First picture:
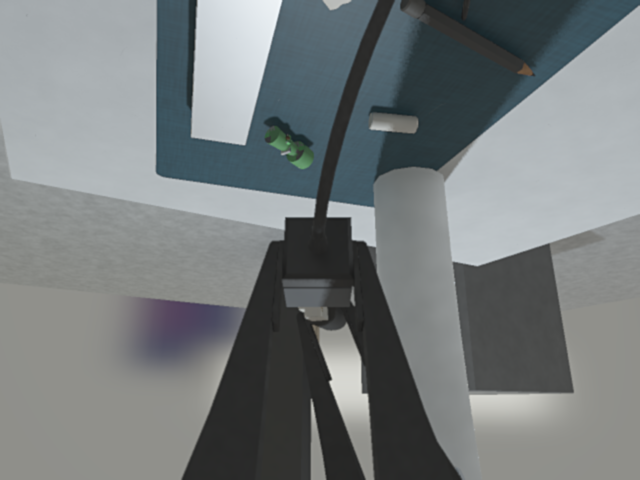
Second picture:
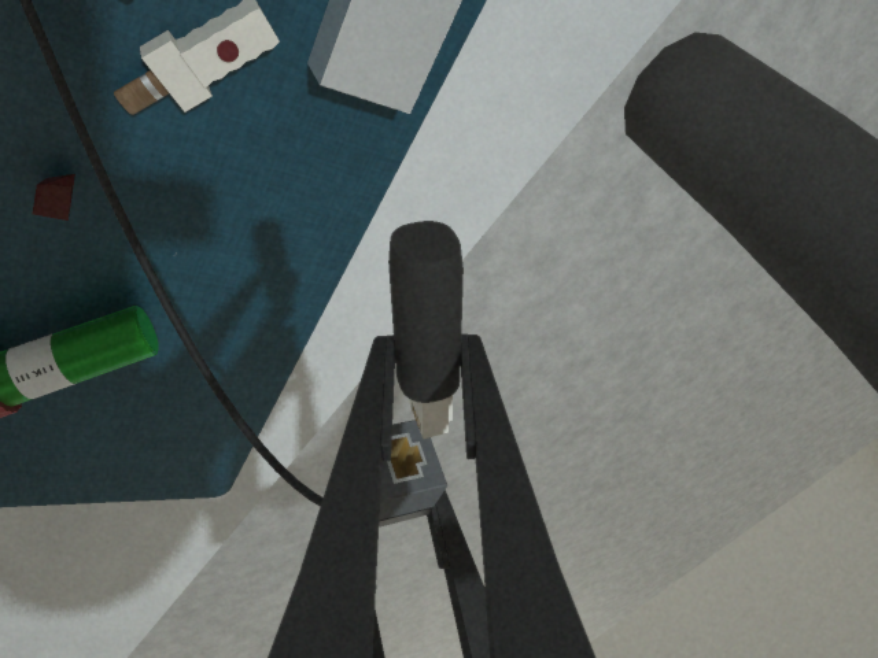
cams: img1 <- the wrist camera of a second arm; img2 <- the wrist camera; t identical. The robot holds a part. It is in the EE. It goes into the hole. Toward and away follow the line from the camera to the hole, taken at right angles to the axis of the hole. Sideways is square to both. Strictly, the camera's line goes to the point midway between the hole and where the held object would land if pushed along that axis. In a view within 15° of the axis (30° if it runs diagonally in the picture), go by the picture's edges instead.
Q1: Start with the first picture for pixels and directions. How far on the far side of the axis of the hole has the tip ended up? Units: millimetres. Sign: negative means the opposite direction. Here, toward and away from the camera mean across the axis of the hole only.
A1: -0.1

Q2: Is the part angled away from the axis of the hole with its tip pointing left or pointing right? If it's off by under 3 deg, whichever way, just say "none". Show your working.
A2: Tip at (312, 301)
50 mm back along its center line: (332, 314)
If it were straight, that would be at (313, 340)
The difference has a component of 19.6 px right
At about 2.07 px/mm, that's 19.6 / 2.07 = 9.5 mm
Its tail end leans asin(9.5 / 50) = 11° that way, so its tip points left
So: left

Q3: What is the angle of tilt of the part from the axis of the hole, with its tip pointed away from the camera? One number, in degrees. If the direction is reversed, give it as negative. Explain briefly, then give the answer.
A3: Tip at (312, 301)
50 mm back along its center line: (332, 314)
If it were straight, that would be at (313, 340)
The difference has a component of 24.1 px away from the camera
At about 1.99 px/mm, that's 24.1 / 1.99 = 12.1 mm
Its tail end leans asin(12.1 / 50) = 14° that way, so its tip points towards the camera
So: -14

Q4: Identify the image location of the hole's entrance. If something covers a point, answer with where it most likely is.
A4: (318, 278)

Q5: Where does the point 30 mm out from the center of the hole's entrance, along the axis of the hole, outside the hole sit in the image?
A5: (318, 309)

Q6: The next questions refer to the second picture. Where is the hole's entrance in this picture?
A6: (401, 457)

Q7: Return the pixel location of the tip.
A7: (428, 419)

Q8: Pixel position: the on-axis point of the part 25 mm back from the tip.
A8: (427, 349)

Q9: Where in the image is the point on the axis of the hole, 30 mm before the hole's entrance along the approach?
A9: (427, 404)

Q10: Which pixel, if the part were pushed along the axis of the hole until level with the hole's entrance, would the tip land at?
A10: (409, 456)

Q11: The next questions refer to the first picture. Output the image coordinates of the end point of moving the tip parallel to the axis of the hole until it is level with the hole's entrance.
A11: (311, 278)

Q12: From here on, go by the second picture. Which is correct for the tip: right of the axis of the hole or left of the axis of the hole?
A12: right

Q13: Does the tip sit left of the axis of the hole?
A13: no

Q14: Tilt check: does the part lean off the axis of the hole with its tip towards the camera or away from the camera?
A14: towards
